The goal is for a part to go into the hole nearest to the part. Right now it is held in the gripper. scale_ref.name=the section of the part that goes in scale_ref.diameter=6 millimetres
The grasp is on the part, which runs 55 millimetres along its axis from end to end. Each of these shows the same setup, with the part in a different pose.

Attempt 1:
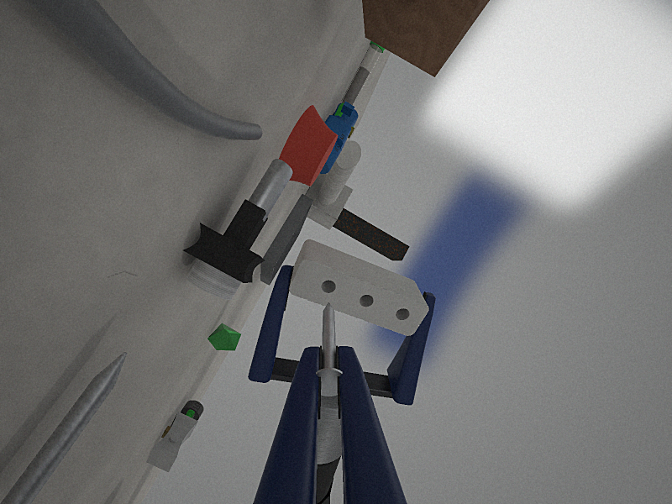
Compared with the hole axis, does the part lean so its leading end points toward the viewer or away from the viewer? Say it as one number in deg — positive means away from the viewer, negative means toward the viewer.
0

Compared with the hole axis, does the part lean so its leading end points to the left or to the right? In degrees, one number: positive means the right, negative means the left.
0

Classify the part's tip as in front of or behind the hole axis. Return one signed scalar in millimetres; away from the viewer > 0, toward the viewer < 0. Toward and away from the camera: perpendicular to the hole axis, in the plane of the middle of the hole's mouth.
0.0

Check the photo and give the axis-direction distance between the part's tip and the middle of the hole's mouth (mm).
17.6 mm

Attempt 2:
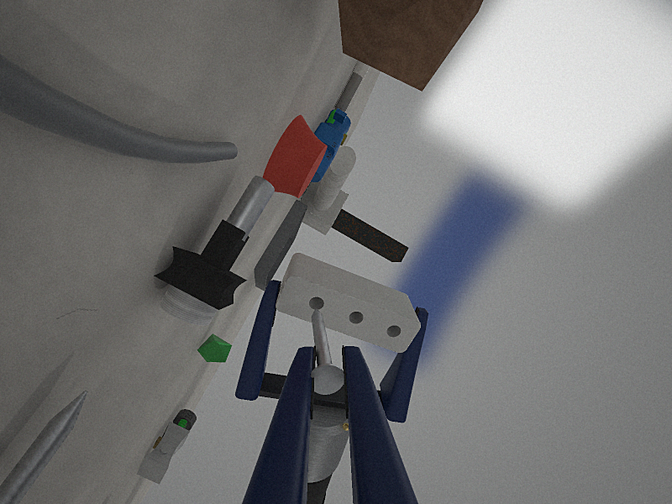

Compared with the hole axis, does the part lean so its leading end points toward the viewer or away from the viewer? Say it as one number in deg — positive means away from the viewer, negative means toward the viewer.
6

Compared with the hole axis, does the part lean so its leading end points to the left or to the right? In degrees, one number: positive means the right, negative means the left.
-6

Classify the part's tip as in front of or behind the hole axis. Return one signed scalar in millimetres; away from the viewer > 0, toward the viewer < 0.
-2.1

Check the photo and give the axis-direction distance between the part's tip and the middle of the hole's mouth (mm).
8.8 mm

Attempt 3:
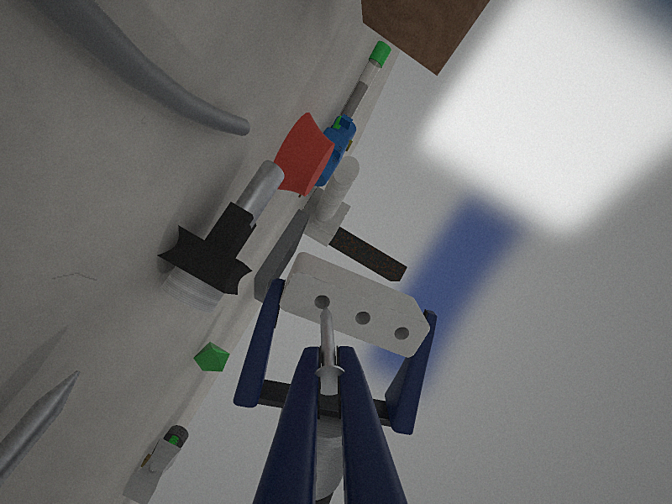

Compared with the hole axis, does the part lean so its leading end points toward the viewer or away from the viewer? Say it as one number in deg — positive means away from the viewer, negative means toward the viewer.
0

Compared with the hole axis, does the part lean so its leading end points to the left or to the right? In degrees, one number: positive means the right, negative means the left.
-2

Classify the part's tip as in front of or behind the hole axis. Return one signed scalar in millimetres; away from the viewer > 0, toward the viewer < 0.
1.3

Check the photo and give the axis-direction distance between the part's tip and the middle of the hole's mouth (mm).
2.8 mm

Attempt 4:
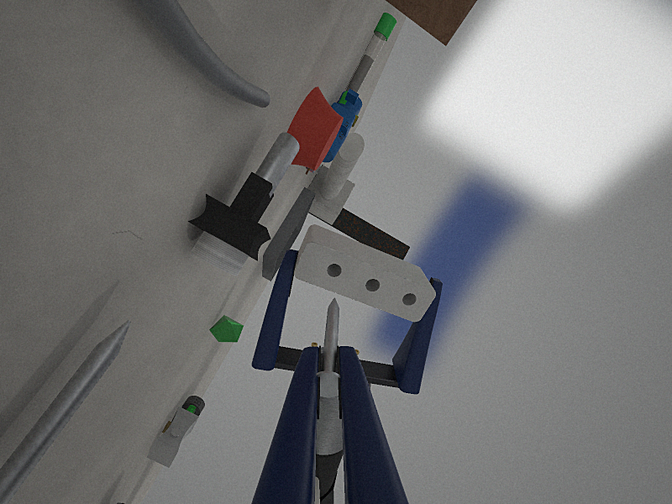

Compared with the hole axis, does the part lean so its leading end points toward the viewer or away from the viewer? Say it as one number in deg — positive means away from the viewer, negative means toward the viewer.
-4

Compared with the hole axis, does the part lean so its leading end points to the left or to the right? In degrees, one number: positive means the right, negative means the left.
4

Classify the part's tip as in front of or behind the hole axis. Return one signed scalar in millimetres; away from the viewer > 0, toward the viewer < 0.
7.5

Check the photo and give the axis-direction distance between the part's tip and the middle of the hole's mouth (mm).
18.4 mm

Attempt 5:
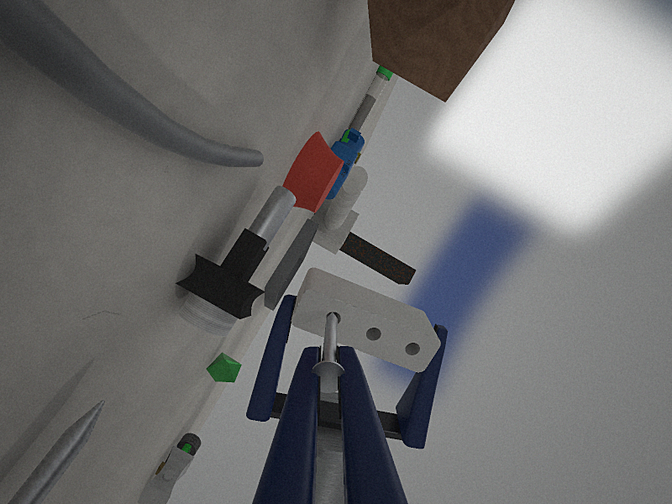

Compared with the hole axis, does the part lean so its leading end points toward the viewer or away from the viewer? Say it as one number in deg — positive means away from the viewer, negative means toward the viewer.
5

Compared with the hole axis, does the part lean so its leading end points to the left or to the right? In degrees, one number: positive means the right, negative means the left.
1

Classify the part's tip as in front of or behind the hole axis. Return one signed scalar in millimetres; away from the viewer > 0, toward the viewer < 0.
-4.7

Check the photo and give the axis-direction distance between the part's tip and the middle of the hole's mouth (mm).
2.0 mm

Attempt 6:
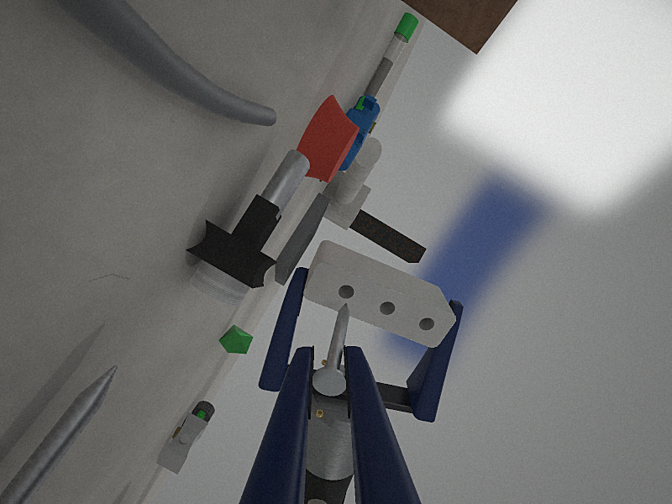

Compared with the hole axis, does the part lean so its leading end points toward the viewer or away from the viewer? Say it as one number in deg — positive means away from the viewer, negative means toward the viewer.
0

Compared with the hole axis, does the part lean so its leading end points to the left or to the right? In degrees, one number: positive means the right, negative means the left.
7

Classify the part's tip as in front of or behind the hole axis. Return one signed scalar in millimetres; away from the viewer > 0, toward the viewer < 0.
5.0

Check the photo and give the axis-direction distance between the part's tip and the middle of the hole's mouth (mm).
3.8 mm
